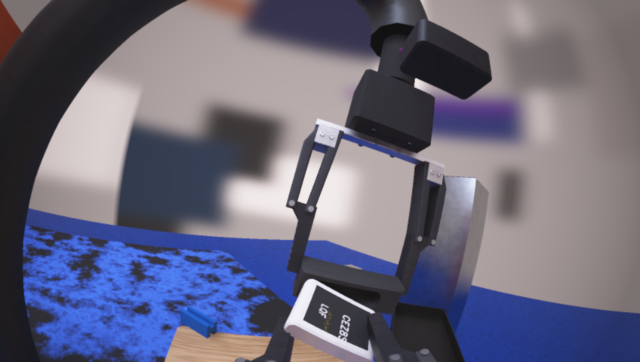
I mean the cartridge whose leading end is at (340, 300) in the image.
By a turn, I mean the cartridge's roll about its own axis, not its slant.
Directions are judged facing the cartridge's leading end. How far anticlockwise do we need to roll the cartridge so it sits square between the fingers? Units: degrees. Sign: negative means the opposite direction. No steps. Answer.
-32
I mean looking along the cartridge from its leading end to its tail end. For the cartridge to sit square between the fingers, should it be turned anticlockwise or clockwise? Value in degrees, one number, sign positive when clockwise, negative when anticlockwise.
32
